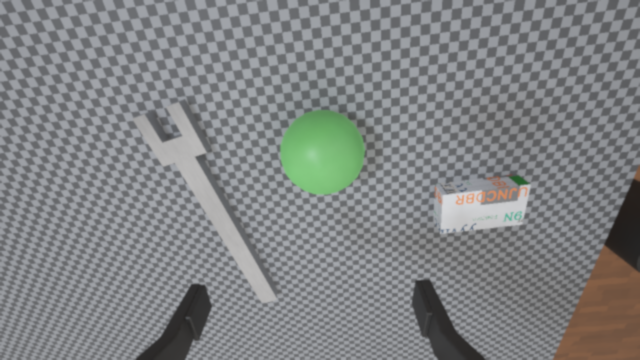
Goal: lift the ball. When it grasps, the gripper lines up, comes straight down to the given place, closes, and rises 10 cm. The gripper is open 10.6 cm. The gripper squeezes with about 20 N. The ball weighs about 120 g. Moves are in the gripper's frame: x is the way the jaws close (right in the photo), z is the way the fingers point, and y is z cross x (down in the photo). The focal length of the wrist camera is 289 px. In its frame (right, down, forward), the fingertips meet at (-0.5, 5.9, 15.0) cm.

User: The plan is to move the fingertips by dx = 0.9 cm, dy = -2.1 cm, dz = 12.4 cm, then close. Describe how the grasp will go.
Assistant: It's held firmly, and lifts cleanly.

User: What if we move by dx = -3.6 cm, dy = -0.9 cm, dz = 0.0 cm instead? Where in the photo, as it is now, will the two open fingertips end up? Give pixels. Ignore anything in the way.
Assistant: (134, 284) and (342, 280)

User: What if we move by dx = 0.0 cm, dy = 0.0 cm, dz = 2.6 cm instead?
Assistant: (224, 259) and (400, 255)
